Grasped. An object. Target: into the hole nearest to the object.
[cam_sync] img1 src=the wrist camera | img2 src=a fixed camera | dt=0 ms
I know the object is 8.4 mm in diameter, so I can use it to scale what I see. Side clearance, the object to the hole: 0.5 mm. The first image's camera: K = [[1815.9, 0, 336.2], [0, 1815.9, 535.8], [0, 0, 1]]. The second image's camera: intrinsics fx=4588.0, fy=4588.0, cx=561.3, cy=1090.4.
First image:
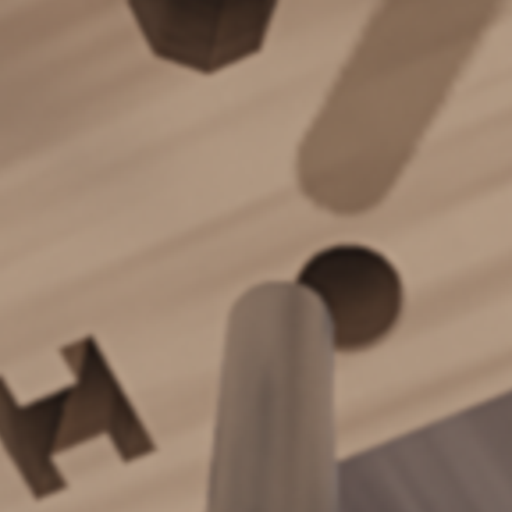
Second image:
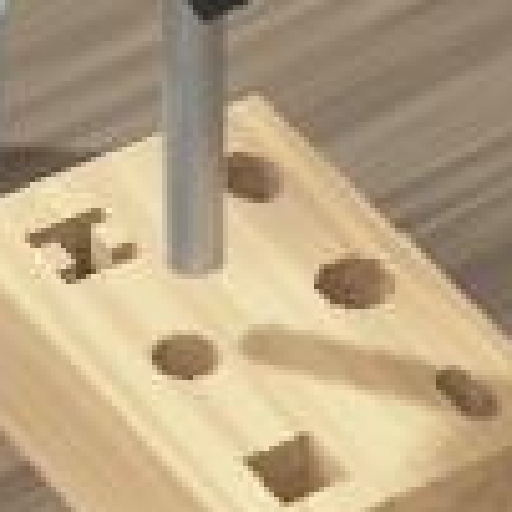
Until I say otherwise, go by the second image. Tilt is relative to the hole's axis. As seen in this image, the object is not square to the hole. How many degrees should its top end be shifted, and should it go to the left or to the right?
2 degrees, to the left

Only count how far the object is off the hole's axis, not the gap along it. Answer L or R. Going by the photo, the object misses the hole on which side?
R

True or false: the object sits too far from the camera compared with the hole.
True

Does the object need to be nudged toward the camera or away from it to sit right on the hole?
Toward it
